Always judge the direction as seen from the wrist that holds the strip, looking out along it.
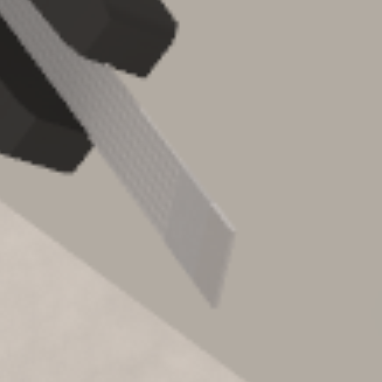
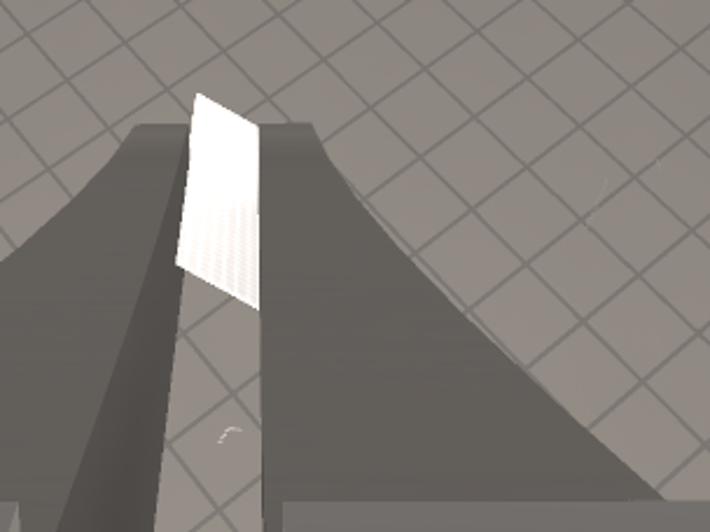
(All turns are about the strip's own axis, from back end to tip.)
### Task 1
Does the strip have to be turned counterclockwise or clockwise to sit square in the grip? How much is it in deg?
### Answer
Counterclockwise, 31°
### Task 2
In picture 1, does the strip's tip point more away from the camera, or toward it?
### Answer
Toward
